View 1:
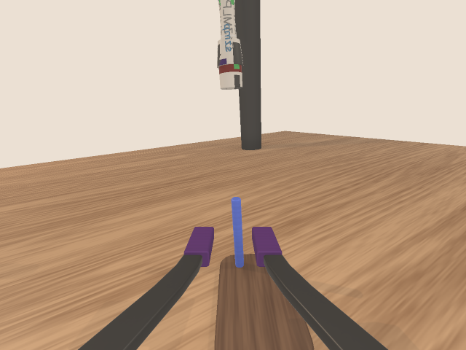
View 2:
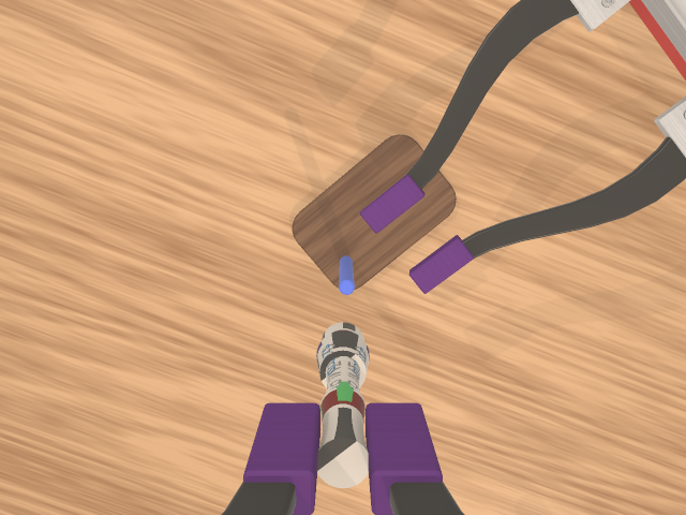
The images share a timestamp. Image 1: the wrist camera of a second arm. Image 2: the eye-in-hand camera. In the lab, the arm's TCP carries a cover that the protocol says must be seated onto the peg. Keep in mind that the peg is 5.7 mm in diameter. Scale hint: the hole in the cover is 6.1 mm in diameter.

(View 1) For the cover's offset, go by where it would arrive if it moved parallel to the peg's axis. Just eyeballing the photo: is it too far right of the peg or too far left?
It's too far right.

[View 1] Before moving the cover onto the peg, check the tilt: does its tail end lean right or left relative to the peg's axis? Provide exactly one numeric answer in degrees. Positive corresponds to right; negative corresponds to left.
0

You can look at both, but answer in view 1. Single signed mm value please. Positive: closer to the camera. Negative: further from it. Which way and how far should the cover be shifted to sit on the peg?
1.0

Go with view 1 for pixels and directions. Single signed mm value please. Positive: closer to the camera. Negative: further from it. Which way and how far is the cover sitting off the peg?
-1.0
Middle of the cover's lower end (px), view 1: (231, 88)
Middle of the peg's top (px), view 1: (235, 198)
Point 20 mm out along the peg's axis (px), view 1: (234, 165)
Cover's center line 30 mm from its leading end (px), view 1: (227, 17)
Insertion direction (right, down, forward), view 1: [0.06, 0.95, 0.30]
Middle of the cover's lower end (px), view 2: (342, 342)
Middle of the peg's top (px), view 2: (346, 287)
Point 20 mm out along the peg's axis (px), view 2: (347, 302)
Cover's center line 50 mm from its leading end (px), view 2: (342, 437)
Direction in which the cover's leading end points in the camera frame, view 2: [0.00, -0.19, 0.98]
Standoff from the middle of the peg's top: 59.5 mm
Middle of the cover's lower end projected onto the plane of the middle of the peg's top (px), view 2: (342, 287)
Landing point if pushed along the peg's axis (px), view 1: (237, 197)
